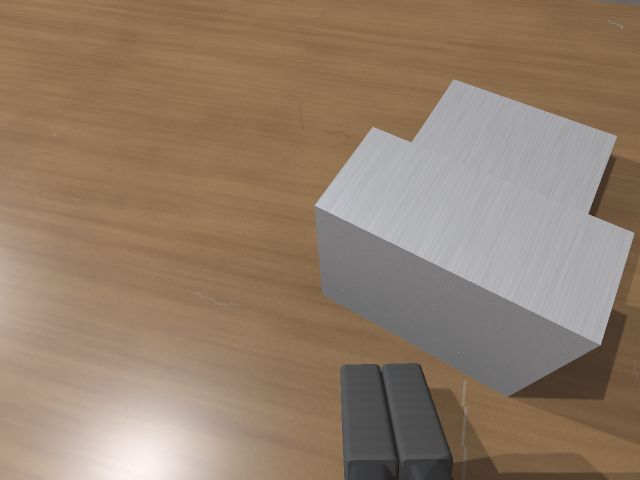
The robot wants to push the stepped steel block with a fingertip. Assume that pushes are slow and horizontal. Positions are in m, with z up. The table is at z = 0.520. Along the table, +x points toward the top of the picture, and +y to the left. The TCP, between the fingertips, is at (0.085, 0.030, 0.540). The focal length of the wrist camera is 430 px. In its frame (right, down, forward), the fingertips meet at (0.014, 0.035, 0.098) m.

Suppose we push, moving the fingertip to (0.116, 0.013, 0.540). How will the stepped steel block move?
It slides along with almost no turn.

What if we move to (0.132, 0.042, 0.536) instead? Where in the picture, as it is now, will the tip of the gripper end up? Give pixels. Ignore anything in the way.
(325, 229)

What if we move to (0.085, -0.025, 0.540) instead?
(625, 390)

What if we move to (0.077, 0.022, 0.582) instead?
(471, 389)
